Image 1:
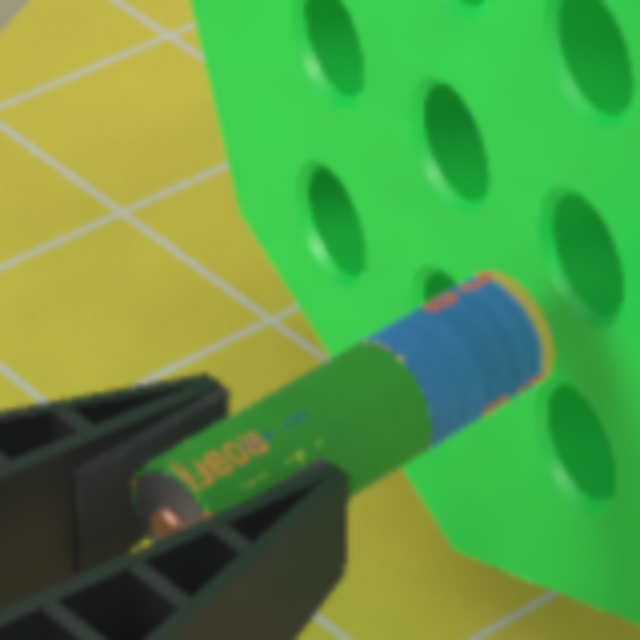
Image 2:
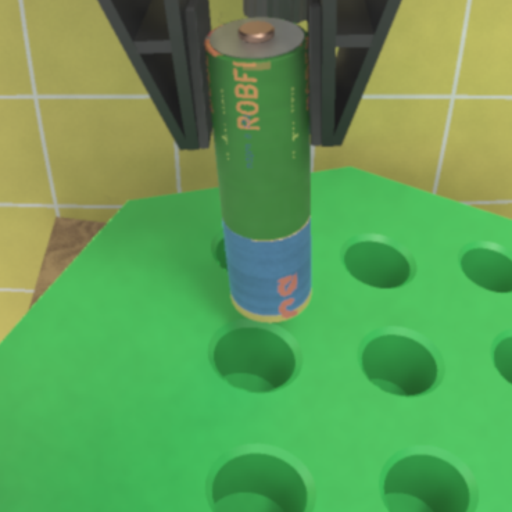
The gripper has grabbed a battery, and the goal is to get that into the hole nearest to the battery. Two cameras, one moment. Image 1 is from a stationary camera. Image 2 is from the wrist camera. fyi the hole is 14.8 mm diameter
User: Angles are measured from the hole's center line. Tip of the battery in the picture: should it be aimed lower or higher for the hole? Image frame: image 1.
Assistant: lower

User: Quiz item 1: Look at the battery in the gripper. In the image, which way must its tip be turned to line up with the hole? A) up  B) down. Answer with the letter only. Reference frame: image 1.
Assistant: B

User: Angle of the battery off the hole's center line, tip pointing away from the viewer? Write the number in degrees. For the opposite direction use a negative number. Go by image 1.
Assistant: 8

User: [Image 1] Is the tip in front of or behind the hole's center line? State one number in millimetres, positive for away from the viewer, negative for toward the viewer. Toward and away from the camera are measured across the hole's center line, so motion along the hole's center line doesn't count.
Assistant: 6.4
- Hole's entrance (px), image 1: [581, 257]
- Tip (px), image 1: [510, 326]
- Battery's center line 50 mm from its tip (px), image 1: [175, 526]
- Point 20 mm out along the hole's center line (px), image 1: [433, 314]
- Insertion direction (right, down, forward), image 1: [0.80, -0.31, 0.52]
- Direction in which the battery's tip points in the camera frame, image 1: [0.67, -0.40, 0.63]
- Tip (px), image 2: [271, 293]
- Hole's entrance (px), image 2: [255, 354]
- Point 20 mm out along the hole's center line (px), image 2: [273, 277]
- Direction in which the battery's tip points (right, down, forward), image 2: [0.03, 0.85, 0.53]
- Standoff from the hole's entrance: 8.2 mm
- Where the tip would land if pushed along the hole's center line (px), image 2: [264, 323]
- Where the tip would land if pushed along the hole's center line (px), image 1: [570, 303]
